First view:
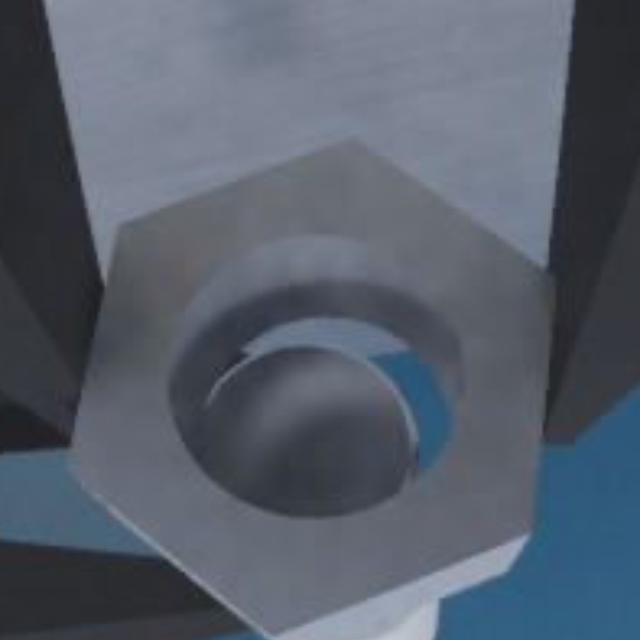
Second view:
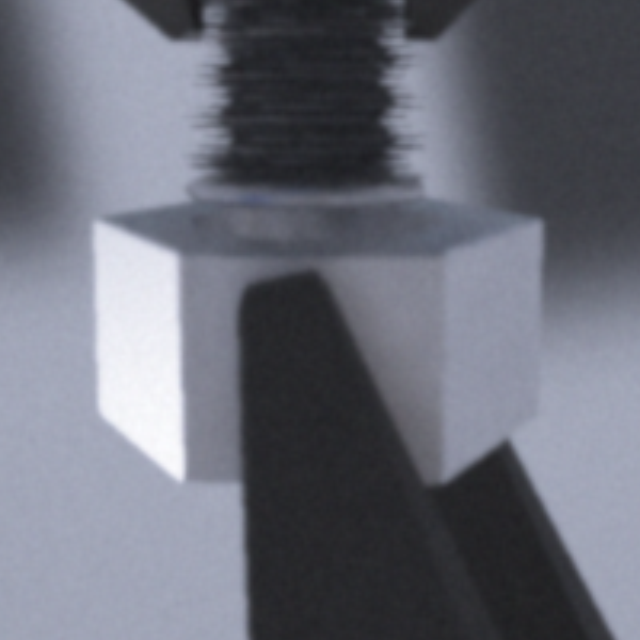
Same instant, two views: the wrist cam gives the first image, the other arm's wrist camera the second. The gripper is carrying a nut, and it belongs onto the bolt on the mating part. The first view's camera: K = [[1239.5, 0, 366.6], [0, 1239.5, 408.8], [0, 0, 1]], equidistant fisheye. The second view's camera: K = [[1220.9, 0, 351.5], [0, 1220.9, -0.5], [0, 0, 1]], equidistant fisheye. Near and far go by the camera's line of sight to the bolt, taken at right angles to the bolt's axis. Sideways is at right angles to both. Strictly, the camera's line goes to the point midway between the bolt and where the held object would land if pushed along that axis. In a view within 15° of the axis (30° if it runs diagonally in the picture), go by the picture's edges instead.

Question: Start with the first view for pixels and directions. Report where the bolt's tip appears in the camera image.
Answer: (301, 448)
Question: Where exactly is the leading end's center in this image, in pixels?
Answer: (325, 435)
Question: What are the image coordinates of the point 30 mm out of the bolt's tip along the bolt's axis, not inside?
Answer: (250, 322)
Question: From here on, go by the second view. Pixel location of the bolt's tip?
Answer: (305, 199)
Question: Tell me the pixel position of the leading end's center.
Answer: (317, 219)
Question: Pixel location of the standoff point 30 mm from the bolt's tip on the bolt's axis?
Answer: (307, 551)
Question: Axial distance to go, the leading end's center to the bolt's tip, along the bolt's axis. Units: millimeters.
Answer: 1.9 mm
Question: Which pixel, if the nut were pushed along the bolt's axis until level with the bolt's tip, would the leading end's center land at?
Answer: (317, 197)
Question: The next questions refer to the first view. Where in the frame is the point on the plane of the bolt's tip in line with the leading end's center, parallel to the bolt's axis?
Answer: (327, 441)
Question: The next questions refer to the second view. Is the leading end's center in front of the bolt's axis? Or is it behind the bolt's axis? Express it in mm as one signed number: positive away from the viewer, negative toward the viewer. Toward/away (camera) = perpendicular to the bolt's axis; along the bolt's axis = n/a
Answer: 2.0
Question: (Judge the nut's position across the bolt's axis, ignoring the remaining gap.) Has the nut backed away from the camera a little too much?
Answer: Yes
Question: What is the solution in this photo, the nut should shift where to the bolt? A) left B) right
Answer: A
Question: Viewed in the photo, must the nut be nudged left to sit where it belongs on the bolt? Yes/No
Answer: Yes
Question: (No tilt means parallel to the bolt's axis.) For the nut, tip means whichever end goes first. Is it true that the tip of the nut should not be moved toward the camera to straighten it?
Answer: Yes
